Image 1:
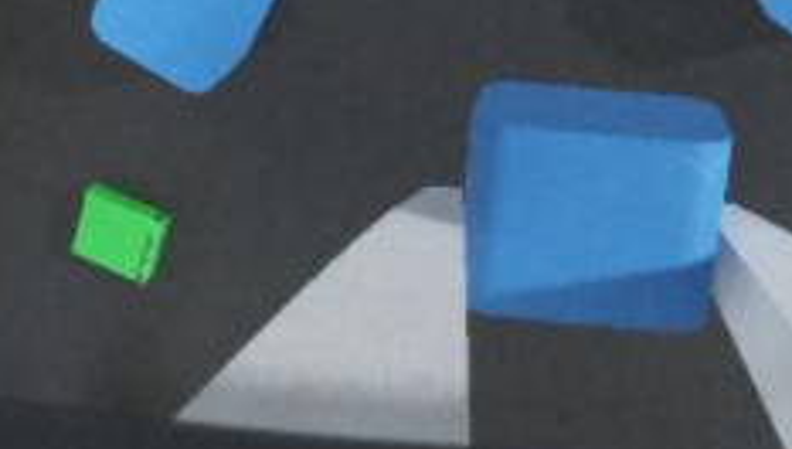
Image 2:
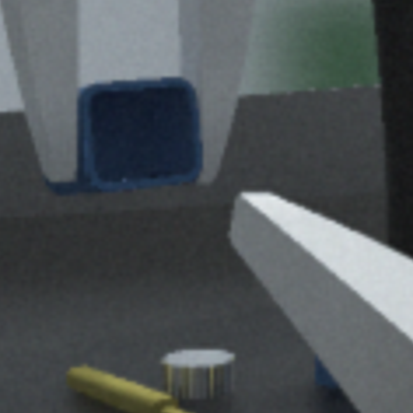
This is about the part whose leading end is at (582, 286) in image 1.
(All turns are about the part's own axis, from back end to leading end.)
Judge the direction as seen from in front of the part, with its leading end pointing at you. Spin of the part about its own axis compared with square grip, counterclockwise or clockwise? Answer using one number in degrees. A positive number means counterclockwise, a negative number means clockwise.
6.5
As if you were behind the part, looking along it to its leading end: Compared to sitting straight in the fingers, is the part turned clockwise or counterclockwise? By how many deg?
6.5° clockwise
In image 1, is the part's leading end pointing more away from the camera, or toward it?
Away
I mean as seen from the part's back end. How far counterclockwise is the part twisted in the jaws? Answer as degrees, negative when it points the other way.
-6.5
